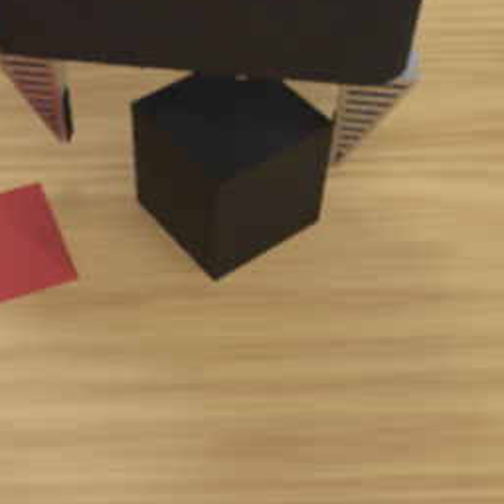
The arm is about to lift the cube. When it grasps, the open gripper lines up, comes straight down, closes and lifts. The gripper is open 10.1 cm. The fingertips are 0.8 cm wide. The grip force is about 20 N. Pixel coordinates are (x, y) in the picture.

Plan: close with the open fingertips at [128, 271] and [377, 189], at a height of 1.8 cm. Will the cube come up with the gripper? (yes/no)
no
